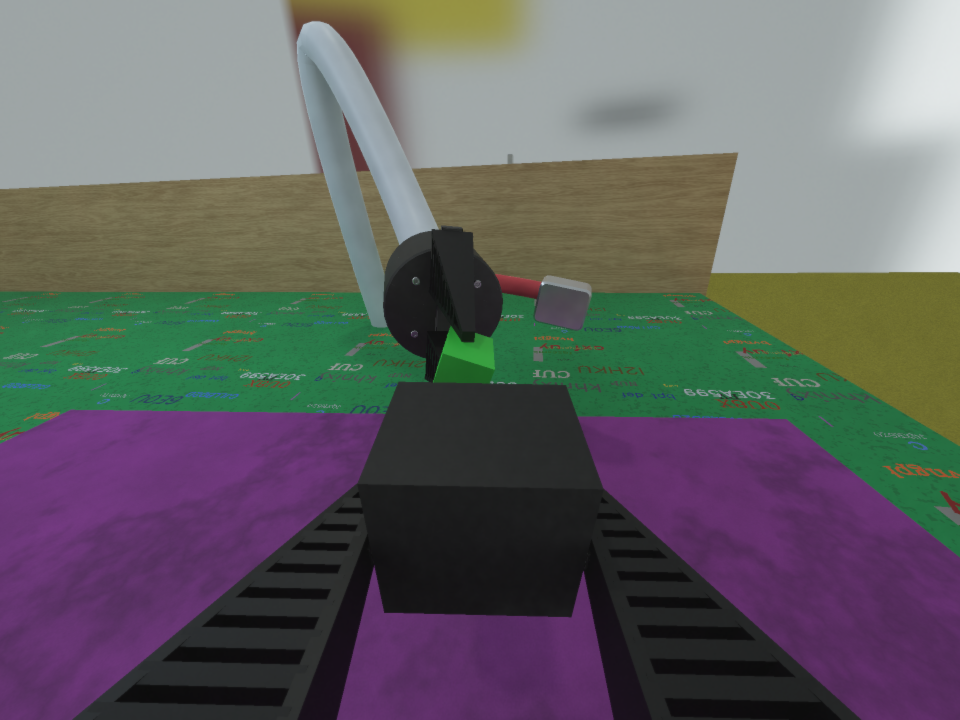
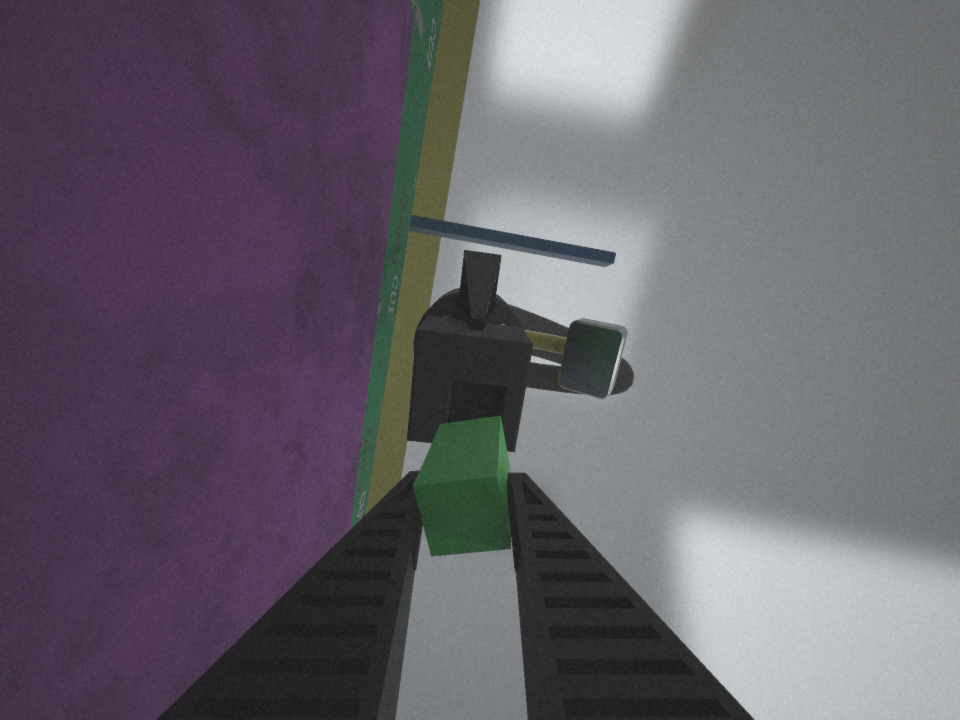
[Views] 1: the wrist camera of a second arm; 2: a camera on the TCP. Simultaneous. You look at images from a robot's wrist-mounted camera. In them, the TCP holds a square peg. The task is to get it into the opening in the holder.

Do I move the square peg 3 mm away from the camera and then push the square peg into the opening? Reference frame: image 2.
Not yet. That move goes the wrong way. Swing the square peg's rear end 6 deg right, pivoting on its tip. Twist it 18 deg clockwise, as seen from its rear end. Shift the square peg 3 mm toward the camera. Then guide it straight in.
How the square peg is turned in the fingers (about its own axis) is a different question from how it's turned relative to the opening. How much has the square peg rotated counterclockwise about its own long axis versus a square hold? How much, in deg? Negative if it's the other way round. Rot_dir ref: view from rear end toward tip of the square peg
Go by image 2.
12
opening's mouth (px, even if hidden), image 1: (463, 432)
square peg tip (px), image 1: (460, 384)
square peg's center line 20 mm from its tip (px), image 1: (463, 364)
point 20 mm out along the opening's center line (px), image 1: (466, 398)
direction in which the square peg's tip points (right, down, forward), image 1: [-0.01, 0.39, -0.92]
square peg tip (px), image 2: (475, 447)
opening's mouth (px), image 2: (475, 409)
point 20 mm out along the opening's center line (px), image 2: (476, 429)
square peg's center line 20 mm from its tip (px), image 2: (469, 479)
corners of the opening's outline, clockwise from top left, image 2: (452, 380), (505, 387), (498, 435), (446, 430)
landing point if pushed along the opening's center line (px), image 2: (475, 414)
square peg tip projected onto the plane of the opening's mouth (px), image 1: (455, 432)
